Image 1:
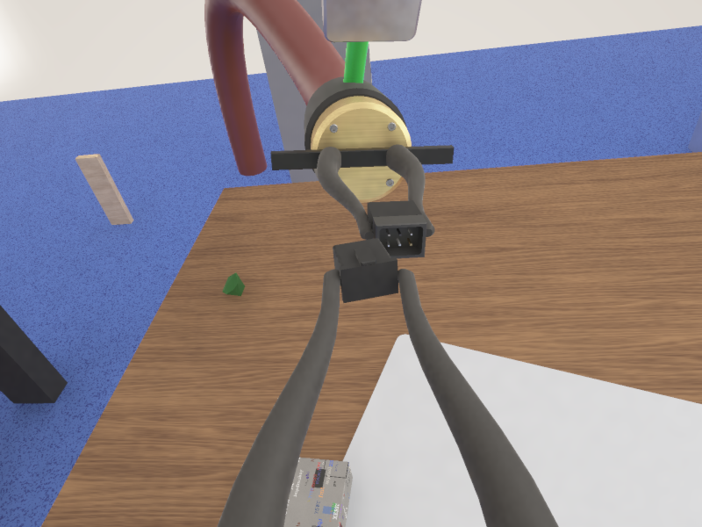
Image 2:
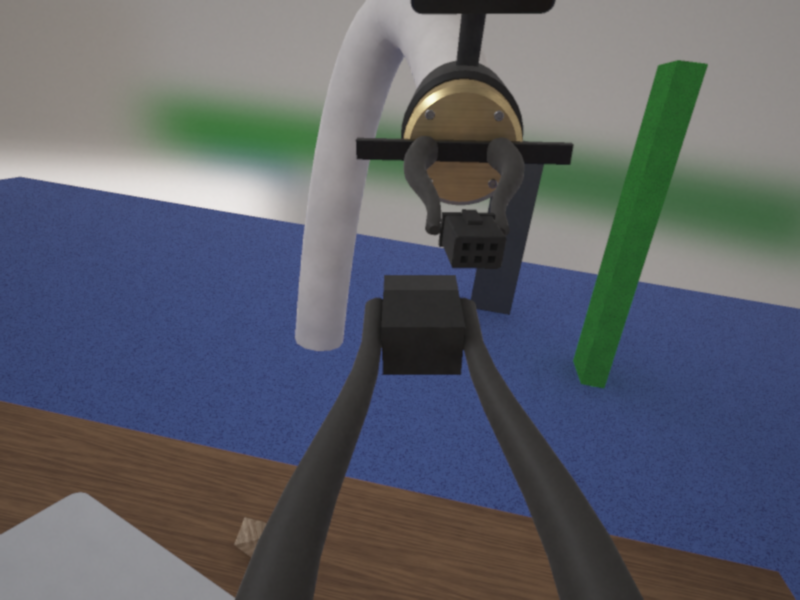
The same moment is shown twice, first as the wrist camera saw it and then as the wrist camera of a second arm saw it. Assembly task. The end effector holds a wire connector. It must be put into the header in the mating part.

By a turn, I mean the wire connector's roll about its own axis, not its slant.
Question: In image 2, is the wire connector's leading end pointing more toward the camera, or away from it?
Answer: toward
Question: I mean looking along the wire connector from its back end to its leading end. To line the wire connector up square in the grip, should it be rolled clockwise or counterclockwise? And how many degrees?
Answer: 4° clockwise
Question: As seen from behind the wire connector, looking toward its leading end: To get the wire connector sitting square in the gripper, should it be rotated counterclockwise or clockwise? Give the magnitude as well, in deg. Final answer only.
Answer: 4° clockwise
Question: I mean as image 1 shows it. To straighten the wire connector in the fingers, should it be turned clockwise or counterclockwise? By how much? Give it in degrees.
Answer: 4° clockwise
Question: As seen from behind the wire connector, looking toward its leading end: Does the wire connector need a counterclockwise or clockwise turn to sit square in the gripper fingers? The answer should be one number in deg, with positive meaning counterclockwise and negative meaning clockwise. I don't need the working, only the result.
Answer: -4
